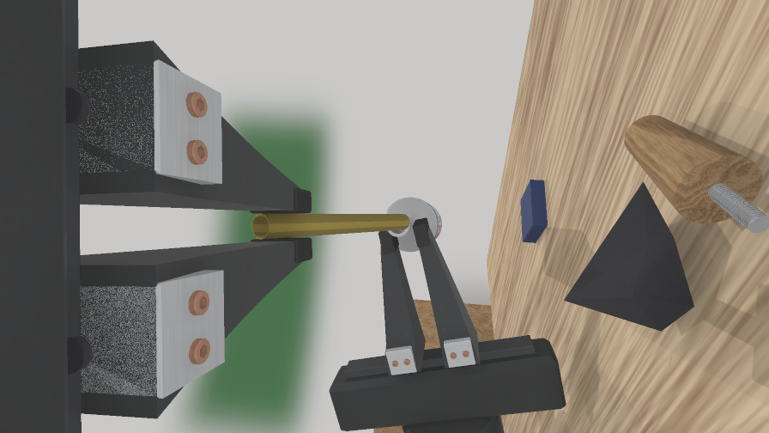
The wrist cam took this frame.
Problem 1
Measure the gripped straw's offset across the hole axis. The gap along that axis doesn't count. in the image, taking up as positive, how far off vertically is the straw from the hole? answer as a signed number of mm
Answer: +2 mm
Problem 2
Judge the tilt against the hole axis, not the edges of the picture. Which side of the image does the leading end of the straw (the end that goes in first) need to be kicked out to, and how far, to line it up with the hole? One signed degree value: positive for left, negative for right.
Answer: 20°
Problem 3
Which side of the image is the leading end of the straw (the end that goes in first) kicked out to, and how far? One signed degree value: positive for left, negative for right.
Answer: -20°
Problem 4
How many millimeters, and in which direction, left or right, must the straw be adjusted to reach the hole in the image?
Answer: 4 mm, left
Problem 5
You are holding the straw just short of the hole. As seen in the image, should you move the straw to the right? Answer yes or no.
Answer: No
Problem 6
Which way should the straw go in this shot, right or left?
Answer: It should go left.
